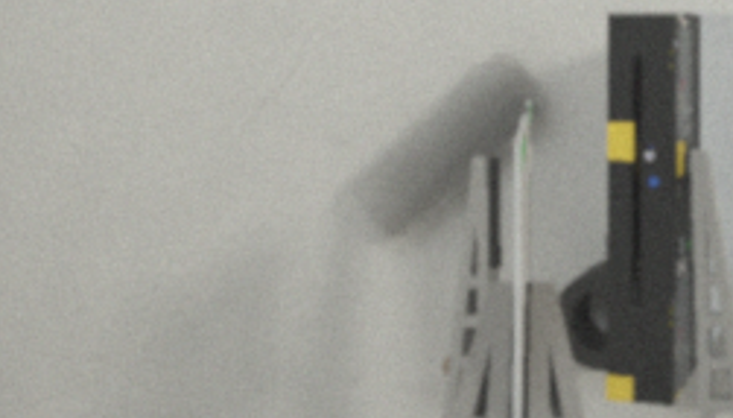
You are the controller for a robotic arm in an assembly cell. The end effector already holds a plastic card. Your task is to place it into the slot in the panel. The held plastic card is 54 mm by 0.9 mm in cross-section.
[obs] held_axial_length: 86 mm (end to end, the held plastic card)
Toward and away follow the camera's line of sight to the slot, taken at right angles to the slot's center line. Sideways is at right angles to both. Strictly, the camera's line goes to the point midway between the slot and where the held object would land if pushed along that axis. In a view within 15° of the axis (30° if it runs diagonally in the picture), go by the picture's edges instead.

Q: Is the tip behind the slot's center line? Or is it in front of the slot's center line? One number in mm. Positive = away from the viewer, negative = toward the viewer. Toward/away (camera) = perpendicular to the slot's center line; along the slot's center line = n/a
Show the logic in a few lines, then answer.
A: Tip at (528, 242), slot at (636, 180)
Gap along the axis ≈ 42.1 mm
Pushed straight in, it lands at (584, 210)
Its miss has a component of 59.8 px away from the viewer
Scale that way ≈ 4.35 px/mm
Offset = 59.8 / 4.35 = 13.7 mm
Answer: +13.7

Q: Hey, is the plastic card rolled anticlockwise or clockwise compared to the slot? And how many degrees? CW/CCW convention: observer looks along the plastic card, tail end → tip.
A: 0°

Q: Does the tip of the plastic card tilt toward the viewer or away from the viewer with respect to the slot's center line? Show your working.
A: Tip at (528, 242)
50 mm back along its center line: (523, 304)
If it were straight, that would be at (430, 299)
The difference has a component of 73.5 px toward the viewer
At about 6.25 px/mm, that's 73.5 / 6.25 = 11.8 mm
Its tail end leans asin(11.8 / 50) = 14° that way, so its tip points away from the viewer
Answer: away

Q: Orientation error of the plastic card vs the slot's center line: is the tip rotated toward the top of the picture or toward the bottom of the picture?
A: up
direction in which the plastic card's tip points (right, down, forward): [0.00, -0.04, 1.00]
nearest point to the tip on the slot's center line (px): (589, 208)
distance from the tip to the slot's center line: 13.7 mm
